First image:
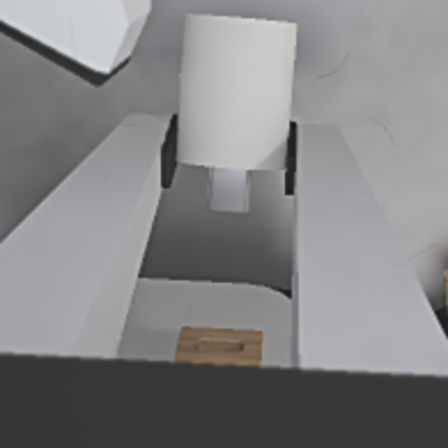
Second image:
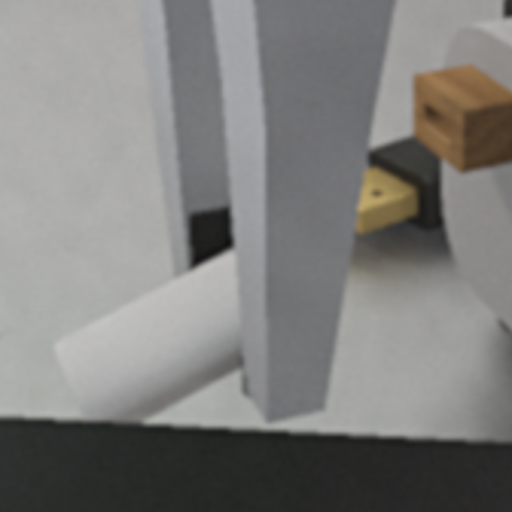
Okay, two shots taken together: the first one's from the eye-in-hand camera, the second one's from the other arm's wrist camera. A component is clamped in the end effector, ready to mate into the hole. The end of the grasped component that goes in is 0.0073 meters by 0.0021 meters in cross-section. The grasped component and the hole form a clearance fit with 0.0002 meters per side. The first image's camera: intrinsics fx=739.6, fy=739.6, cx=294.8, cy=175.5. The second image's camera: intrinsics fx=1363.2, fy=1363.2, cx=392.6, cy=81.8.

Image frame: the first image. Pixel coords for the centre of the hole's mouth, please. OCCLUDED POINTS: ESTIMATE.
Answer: (219, 345)
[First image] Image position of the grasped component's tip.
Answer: (227, 210)
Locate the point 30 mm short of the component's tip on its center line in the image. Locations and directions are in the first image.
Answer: (240, 30)
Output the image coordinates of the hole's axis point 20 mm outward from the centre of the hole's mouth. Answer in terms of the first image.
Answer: (222, 239)
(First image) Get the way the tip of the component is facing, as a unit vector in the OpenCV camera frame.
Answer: [-0.08, 0.99, 0.15]
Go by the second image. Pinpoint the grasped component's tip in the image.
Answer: (318, 262)
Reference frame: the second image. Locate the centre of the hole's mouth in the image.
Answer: (437, 122)
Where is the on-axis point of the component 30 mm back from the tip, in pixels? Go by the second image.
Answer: (91, 385)
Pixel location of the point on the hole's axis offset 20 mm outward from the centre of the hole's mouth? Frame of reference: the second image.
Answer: (283, 152)
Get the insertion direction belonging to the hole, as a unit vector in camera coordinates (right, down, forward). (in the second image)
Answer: [0.91, -0.16, 0.39]
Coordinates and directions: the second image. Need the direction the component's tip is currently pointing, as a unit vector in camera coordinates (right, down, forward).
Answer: [0.87, -0.44, 0.23]
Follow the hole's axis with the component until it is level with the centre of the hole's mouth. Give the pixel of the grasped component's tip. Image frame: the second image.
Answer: (438, 235)
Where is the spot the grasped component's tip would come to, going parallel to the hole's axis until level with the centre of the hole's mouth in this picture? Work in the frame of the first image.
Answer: (225, 289)
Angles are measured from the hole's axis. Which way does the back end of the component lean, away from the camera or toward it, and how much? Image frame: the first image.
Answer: Away from the camera, 18 degrees.
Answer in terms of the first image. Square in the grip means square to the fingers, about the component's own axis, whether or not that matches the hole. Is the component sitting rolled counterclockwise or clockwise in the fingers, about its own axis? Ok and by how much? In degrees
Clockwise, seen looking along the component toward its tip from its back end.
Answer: 0°
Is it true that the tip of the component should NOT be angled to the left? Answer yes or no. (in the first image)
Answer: yes
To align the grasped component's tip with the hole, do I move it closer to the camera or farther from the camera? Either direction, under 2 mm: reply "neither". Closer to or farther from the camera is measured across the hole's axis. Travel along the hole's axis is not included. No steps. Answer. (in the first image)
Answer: closer
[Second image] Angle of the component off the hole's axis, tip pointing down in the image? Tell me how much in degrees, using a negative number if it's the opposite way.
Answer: -16
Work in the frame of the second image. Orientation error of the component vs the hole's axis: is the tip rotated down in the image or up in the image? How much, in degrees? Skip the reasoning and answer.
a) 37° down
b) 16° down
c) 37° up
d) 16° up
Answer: d
